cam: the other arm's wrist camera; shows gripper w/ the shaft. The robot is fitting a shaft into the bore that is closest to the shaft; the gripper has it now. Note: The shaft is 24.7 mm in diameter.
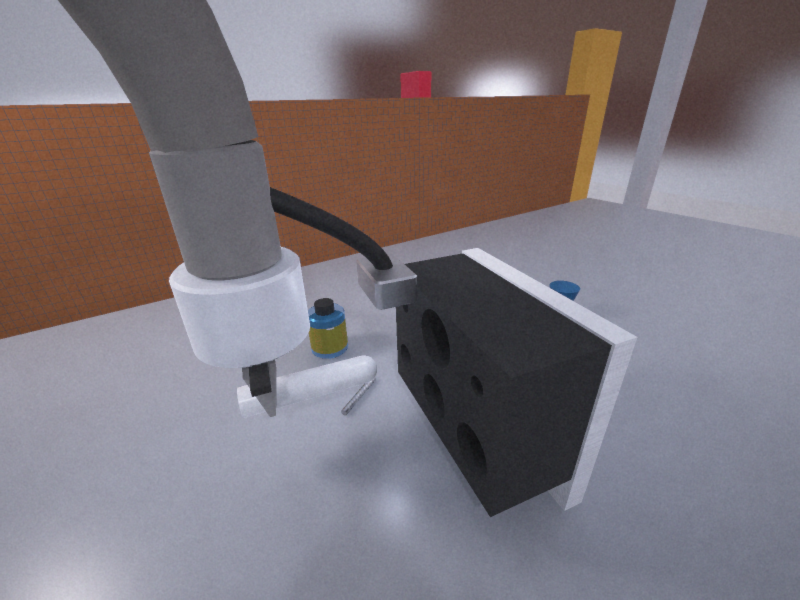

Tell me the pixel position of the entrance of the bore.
[406, 357]
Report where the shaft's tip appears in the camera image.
[376, 365]
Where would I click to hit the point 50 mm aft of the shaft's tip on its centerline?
[321, 380]
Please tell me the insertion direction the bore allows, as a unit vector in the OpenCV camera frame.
[0.92, -0.20, 0.32]
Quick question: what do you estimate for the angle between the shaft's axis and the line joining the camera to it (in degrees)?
77°
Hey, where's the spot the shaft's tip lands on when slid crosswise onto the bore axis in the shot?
[376, 365]
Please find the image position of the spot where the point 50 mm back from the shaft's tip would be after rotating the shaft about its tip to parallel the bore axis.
[321, 380]
